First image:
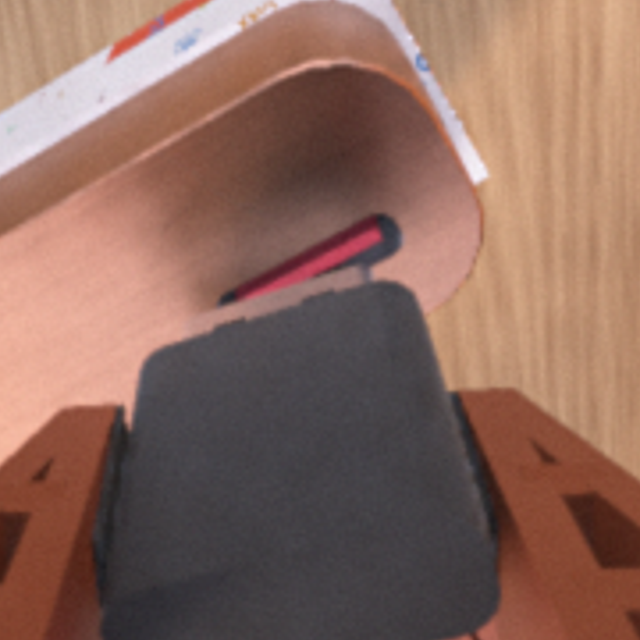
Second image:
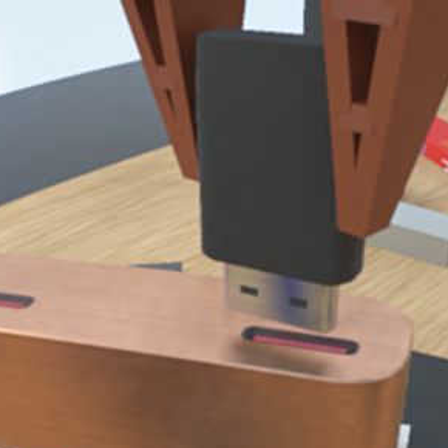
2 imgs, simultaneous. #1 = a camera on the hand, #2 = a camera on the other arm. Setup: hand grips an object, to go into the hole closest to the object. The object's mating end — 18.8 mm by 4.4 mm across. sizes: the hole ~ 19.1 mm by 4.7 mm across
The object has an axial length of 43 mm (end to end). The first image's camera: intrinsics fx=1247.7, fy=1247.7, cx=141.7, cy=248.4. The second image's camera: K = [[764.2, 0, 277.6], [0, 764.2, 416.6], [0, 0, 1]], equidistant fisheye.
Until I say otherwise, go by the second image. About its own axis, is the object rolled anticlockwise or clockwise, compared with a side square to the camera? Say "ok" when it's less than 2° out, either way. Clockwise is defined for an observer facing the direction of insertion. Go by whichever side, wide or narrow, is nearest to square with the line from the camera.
clockwise
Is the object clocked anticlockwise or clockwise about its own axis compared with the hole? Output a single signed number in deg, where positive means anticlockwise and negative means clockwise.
-11
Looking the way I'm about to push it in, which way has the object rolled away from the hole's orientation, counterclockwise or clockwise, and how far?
Clockwise, 11°.
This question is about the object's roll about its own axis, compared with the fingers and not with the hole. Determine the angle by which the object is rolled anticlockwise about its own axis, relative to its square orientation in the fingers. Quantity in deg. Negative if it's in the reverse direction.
16
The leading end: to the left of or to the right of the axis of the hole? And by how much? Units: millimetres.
left, 3 mm
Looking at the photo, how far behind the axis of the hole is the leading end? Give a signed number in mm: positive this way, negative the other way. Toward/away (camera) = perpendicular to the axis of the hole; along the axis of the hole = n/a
1
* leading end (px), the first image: (280, 311)
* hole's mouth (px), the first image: (308, 274)
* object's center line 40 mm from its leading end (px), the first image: (294, 584)
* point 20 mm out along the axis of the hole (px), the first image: (319, 375)
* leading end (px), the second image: (279, 315)
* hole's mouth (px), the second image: (299, 340)
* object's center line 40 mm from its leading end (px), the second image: (284, 58)
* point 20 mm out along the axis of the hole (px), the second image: (304, 222)
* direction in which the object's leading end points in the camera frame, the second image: [-0.02, 0.80, 0.60]
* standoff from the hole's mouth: 4 mm
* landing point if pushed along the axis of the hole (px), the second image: (279, 337)
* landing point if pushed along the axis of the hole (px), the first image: (279, 292)
